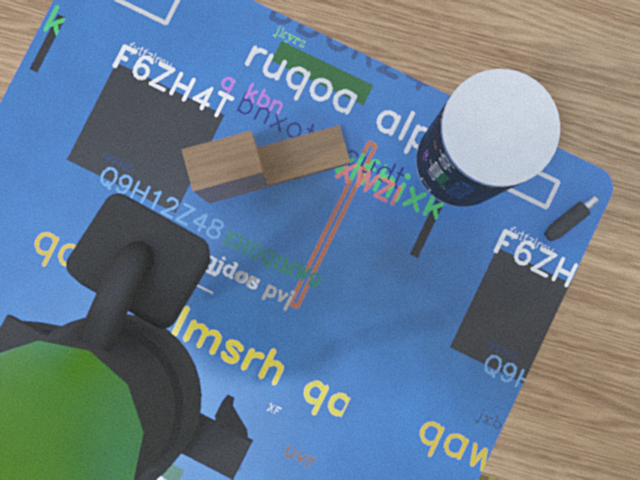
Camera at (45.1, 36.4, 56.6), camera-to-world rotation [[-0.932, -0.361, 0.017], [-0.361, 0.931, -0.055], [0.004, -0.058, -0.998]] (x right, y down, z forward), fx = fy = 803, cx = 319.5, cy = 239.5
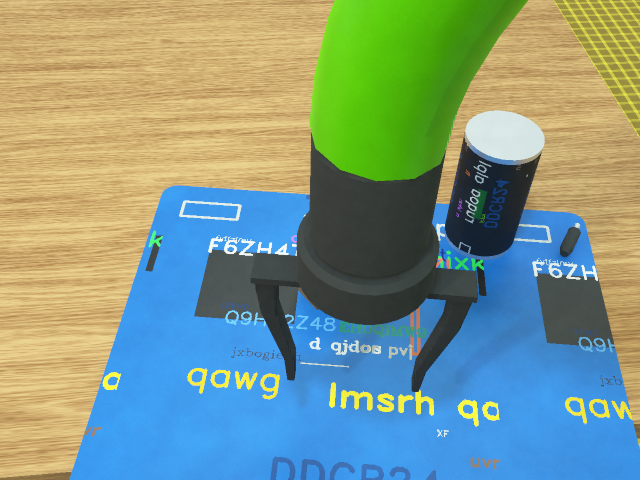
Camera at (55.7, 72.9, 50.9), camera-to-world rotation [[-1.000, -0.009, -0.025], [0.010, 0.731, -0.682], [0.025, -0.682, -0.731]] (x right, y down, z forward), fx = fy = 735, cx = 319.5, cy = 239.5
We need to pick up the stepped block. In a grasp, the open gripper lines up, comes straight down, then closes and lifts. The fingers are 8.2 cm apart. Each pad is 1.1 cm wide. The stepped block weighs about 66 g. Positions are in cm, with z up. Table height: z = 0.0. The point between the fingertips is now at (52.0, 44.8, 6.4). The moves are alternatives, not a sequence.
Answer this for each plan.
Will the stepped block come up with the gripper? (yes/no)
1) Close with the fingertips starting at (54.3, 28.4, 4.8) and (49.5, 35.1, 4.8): yes
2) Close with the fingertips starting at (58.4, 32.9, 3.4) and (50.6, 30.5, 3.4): yes
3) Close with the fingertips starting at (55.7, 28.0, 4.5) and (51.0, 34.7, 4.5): yes
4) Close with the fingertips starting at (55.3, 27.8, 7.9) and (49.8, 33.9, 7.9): no
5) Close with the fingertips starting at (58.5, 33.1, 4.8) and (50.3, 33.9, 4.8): no
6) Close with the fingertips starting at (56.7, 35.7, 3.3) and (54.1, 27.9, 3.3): no
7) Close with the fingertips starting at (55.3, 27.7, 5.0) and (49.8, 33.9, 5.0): yes
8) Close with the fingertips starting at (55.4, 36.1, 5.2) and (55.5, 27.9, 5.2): no
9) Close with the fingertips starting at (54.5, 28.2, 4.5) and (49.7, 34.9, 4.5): yes
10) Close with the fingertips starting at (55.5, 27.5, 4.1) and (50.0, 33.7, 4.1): yes
